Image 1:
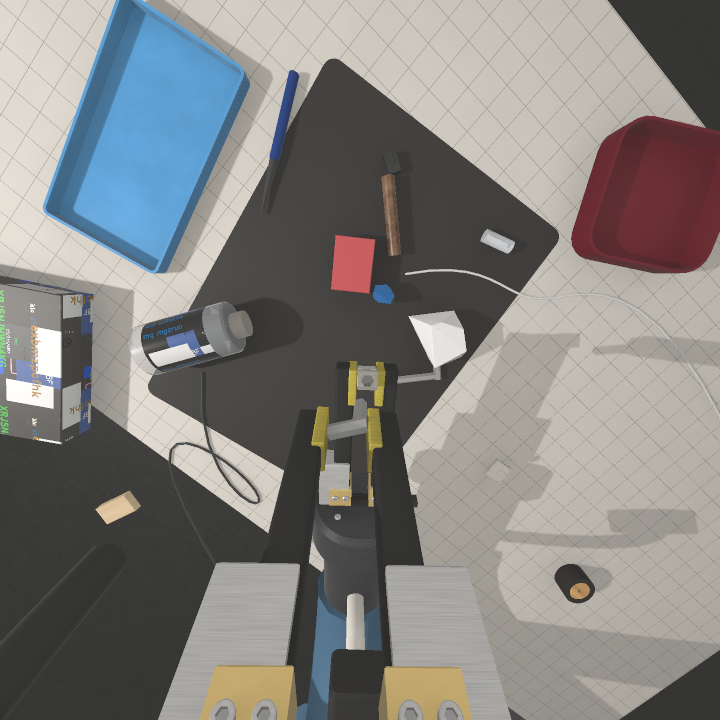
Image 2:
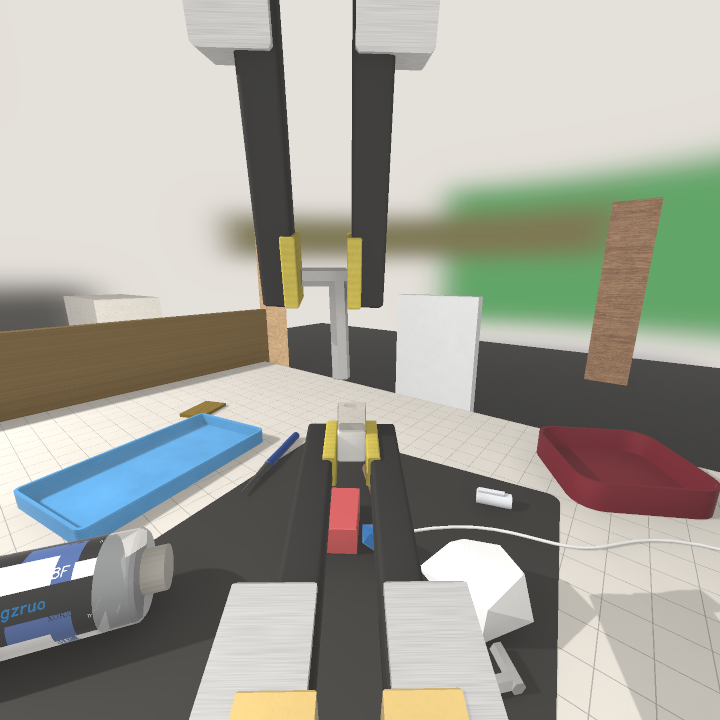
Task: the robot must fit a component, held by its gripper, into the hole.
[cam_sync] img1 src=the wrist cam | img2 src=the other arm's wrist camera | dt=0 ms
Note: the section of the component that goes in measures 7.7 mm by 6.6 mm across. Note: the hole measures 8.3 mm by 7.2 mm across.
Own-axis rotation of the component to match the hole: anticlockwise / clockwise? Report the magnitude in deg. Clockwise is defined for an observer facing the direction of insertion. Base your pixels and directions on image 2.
Clockwise, 15°

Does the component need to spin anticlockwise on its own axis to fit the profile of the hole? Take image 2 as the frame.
No

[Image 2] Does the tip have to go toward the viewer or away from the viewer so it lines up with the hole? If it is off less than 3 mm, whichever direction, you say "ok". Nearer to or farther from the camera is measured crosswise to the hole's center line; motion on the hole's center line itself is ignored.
Away

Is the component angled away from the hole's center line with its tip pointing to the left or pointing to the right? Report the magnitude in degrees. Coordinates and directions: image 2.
Right, 2°

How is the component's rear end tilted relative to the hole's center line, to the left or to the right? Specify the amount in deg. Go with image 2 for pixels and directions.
Left, 2°

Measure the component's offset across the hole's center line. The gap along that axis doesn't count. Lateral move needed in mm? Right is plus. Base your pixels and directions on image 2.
4.7 mm
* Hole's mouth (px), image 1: (367, 380)
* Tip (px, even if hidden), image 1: (360, 403)
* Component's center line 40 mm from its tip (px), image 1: (359, 424)
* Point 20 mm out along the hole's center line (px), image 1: (369, 387)
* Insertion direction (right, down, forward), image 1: [-0.02, -0.13, 0.99]
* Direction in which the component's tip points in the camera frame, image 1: [0.02, -0.11, 0.99]
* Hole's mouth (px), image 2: (351, 405)
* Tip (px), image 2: (341, 378)
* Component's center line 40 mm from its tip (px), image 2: (337, 283)
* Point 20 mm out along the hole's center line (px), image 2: (352, 363)
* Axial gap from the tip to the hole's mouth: 15.1 mm
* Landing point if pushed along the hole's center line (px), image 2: (341, 412)
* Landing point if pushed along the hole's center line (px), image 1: (359, 397)
